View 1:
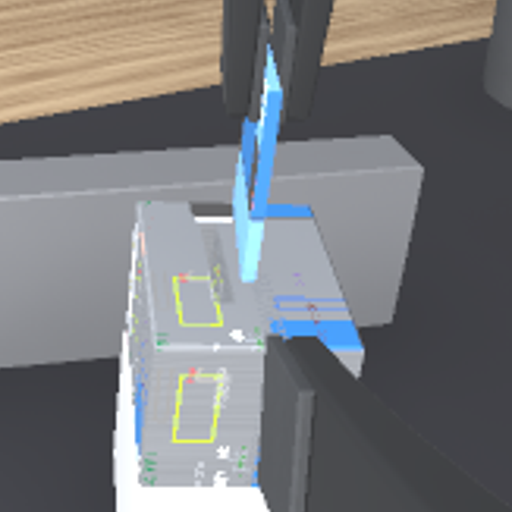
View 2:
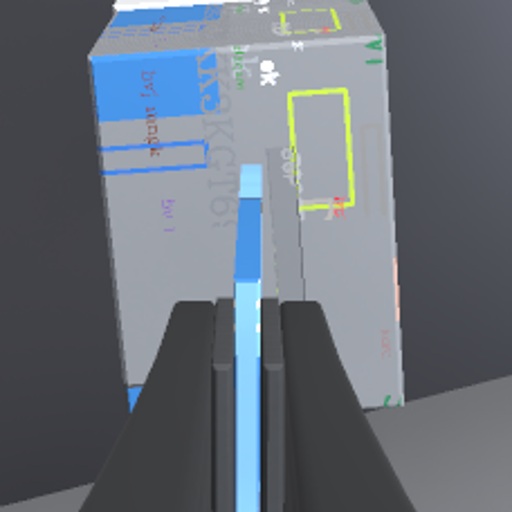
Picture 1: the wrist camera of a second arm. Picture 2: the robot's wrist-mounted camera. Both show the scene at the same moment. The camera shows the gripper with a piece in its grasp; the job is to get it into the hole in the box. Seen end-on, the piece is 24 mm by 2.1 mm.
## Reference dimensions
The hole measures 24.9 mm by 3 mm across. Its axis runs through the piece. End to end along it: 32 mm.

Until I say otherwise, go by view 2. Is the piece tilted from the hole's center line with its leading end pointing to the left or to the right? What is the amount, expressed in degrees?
0 deg
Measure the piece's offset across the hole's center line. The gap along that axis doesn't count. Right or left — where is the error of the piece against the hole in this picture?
Left
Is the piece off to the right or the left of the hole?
It's off to the left.
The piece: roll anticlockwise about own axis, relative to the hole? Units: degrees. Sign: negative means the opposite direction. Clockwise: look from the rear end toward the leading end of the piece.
-4
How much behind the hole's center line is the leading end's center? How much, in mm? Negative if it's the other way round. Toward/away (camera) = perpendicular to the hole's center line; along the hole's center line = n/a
0.4
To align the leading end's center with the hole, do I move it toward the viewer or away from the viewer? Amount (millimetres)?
toward, 0.4 mm
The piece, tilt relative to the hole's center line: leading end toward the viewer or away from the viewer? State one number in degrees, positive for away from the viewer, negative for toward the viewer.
1
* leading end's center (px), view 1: (243, 241)
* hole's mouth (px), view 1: (216, 259)
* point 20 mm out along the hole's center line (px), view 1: (229, 150)
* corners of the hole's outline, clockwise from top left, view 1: (198, 220), (216, 221), (235, 303), (216, 303)
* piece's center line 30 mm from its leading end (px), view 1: (266, 70)
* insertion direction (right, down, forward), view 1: [-0.03, 0.90, 0.44]
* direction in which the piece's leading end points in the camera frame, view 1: [-0.04, 0.89, 0.46]
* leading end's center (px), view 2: (251, 272)
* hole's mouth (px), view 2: (288, 255)
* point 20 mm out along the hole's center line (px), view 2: (293, 334)
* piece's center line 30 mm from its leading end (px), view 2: (247, 406)
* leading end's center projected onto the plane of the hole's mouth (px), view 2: (251, 259)
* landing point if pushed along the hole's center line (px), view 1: (240, 259)
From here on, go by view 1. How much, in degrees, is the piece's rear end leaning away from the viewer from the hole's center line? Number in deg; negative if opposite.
-1
